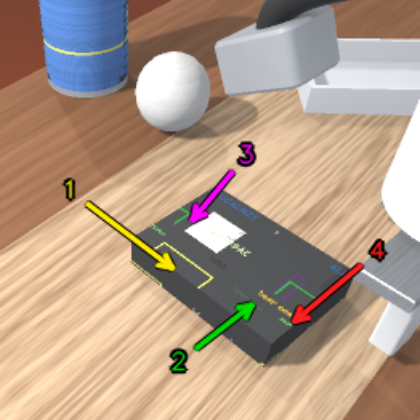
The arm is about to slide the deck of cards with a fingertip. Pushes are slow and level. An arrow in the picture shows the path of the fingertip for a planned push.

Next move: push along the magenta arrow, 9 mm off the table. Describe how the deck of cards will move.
It slides, and turns counterclockwise by about 20° (seen from above).
